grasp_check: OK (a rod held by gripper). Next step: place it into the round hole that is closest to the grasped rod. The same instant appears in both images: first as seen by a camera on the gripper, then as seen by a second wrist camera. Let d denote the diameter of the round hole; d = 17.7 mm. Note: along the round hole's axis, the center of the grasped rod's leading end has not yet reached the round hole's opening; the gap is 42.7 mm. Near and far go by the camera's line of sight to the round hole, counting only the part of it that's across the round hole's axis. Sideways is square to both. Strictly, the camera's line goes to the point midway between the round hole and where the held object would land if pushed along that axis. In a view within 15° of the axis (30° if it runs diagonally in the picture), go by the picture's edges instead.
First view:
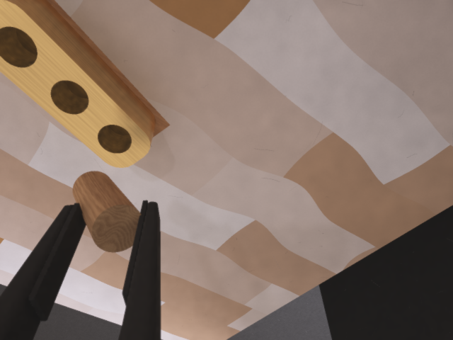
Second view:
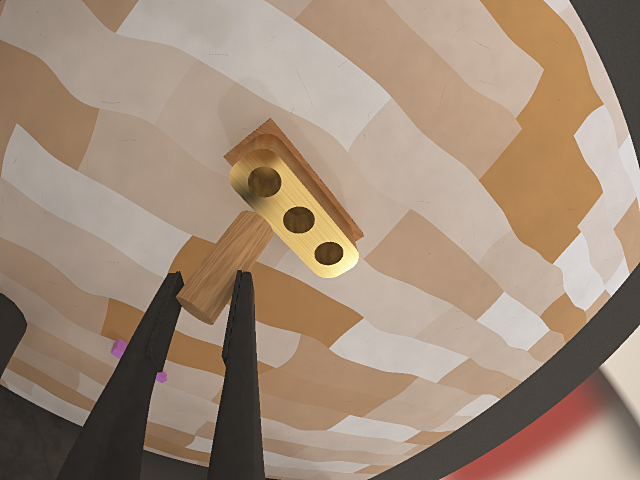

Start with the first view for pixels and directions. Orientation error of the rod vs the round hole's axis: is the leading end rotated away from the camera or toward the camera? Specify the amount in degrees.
29 degrees away

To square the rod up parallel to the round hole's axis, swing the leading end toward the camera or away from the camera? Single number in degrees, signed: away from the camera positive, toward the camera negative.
-29

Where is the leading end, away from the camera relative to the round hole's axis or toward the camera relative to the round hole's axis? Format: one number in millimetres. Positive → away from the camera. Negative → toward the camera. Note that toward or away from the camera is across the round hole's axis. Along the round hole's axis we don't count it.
0.3

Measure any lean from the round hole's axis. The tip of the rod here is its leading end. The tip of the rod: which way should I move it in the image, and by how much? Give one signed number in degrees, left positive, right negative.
-16°
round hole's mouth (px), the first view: [114, 139]
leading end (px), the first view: [93, 189]
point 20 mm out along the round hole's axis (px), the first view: [105, 159]
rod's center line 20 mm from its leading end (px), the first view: [103, 204]
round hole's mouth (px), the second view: [264, 182]
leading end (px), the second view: [255, 225]
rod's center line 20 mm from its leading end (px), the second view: [228, 262]
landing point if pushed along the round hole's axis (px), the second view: [264, 181]
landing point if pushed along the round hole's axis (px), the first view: [115, 140]
